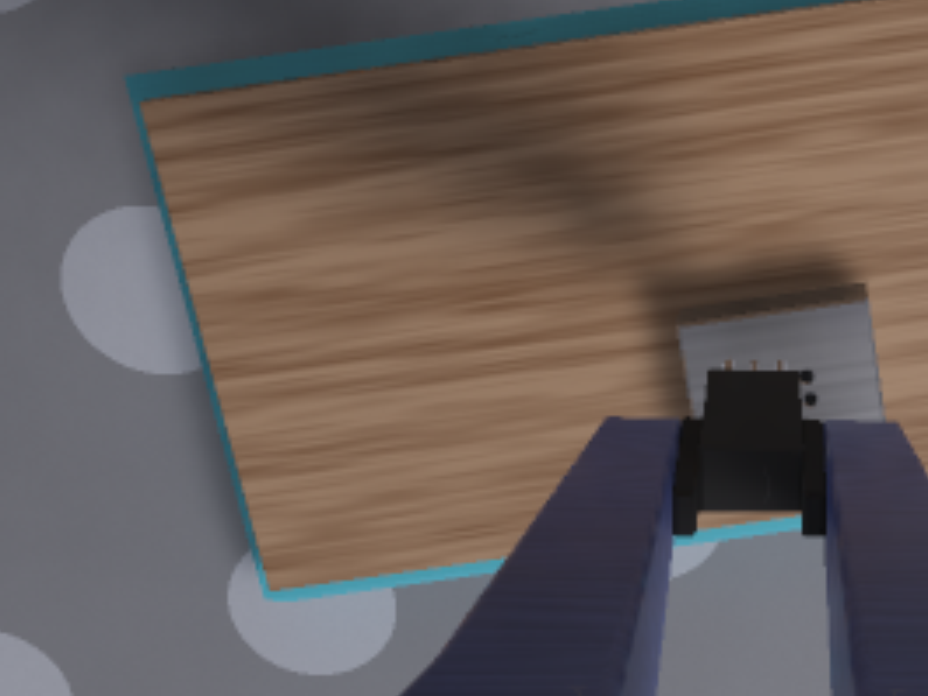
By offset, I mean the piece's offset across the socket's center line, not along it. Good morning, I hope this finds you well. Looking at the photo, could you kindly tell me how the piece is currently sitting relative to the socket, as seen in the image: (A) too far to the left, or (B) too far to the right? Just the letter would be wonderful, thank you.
A

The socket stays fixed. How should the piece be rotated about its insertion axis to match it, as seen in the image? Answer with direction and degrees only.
counterclockwise 10 degrees

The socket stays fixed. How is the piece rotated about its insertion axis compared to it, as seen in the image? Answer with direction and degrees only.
clockwise 10 degrees

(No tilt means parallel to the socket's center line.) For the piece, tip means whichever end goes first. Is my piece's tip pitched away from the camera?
No.

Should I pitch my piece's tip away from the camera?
Yes.

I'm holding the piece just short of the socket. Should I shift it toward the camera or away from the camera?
I should shift it away from the camera.
